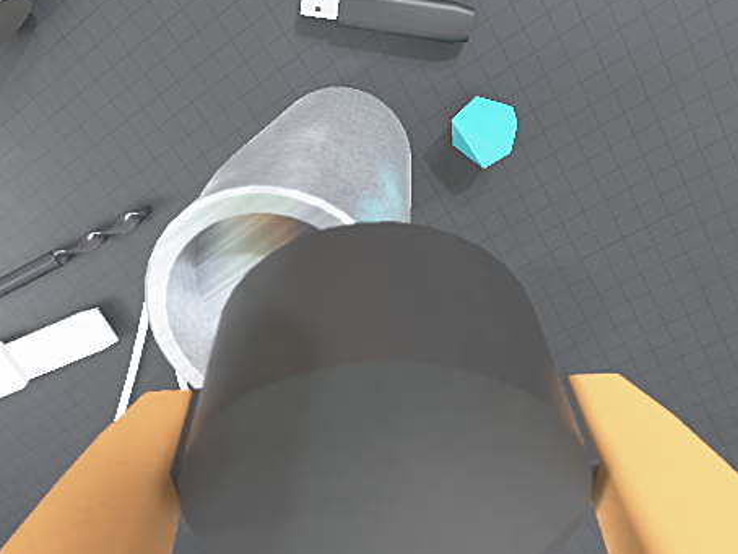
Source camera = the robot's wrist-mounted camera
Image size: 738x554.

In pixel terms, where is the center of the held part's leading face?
(375, 359)

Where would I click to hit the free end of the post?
(269, 316)

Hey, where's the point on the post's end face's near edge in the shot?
(296, 198)

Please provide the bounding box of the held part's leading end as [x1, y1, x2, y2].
[216, 220, 538, 460]

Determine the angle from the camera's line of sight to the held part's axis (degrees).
43

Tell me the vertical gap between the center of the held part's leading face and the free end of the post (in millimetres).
11

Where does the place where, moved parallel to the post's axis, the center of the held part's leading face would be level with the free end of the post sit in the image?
(378, 330)

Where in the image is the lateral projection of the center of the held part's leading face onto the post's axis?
(256, 344)

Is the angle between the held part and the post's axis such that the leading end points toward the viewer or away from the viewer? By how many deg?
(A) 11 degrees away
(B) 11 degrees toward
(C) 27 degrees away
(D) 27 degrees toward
B

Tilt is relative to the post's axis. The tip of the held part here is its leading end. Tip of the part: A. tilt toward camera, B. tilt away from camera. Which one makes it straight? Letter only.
B

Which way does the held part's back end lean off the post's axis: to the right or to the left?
Right

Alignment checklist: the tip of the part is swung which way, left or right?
left

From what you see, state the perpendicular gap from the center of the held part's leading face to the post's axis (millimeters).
20
